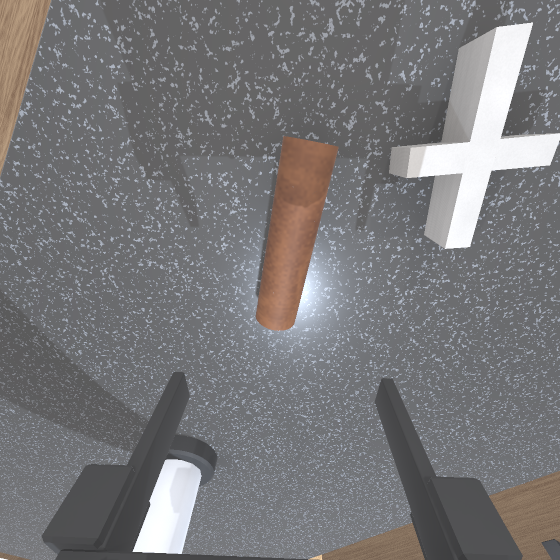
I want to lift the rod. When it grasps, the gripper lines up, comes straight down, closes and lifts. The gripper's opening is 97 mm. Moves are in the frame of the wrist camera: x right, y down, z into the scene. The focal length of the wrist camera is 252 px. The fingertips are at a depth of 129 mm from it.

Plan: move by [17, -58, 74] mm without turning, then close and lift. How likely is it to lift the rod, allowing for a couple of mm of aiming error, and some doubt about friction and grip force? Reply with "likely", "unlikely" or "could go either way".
likely

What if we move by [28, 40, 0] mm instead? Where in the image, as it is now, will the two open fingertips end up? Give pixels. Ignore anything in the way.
[241, 461] and [431, 468]

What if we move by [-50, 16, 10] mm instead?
[103, 406] and [279, 412]

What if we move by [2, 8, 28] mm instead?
[207, 378] and [363, 382]

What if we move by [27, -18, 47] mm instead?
[250, 330] and [390, 334]
